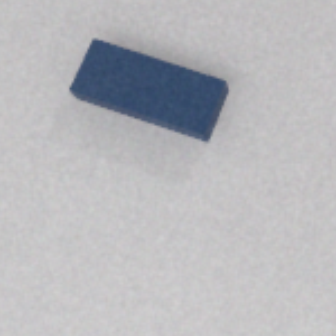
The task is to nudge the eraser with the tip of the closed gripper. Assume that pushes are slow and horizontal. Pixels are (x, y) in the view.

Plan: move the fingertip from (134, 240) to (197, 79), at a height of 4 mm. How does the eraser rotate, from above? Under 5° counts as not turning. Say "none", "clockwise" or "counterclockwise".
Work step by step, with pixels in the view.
In the view, it goes mostly up.
The center of mass is at (150, 90).
The push's line passes right of the center of mass.
Pushing up, right of the center of mass, turns it counterclockwise.
Answer: counterclockwise
